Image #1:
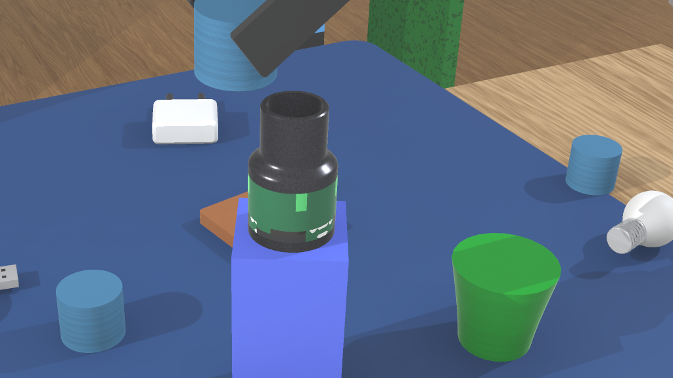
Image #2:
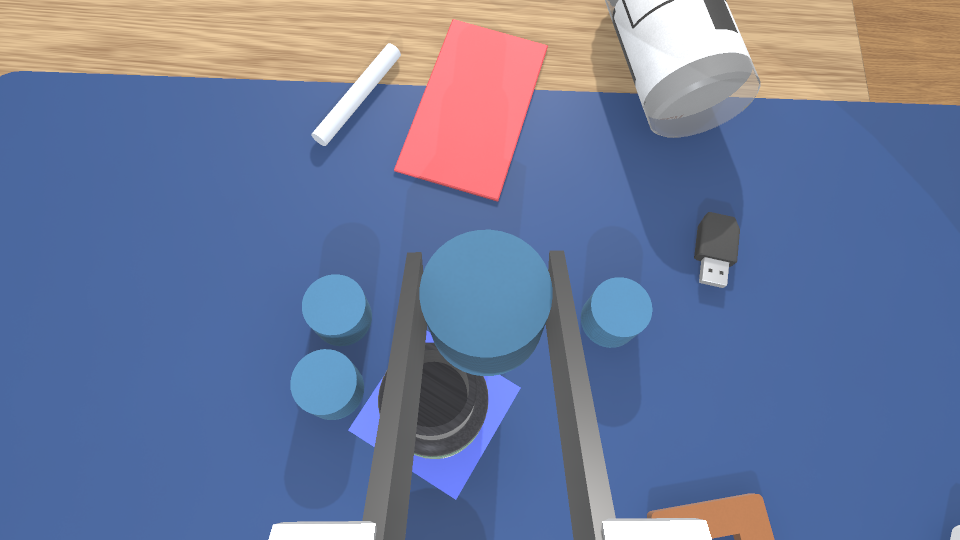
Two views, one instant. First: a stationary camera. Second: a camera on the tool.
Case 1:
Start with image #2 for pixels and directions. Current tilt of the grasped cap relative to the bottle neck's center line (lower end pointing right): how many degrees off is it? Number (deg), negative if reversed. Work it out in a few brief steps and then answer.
Lower end at (486, 319)
20 mm back along its center line: (486, 296)
If it were straight, that would be at (491, 296)
The difference has a component of 5.2 px left
At about 4.84 px/mm, that's 5.2 / 4.84 = 1.1 mm
Its rear end leans asin(1.1 / 20) = 3° that way, so its lower end points right
Answer: 3
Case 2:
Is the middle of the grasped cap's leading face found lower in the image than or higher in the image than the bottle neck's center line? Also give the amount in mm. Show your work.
Lower end at (486, 319), bottle neck at (430, 387)
Gap along the axis ≈ 9.1 mm
Pushed straight on, it lands at (484, 328)
Its miss has a component of 59.9 px toward the top of the picture
Scale that way ≈ 4.04 px/mm
Offset = 59.9 / 4.04 = 14.8 mm
Answer: higher, 14.8 mm
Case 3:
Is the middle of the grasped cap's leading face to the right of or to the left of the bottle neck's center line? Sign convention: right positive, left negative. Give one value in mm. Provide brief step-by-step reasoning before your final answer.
Lower end at (486, 319), bottle neck at (430, 387)
Gap along the axis ≈ 9.1 mm
Pushed straight on, it lands at (484, 328)
Its miss has a component of 52.9 px right
Scale that way ≈ 4.07 px/mm
Offset = 52.9 / 4.07 = 13.0 mm
Answer: 13.0
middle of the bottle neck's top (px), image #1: (294, 104)
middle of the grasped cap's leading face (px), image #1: (235, 72)
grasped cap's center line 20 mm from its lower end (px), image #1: (237, 15)
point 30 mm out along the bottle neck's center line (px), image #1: (297, 17)
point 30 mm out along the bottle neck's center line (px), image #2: (425, 367)
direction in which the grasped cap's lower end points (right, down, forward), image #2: [0.01, 0.32, 0.95]
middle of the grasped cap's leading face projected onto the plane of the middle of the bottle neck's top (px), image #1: (235, 98)
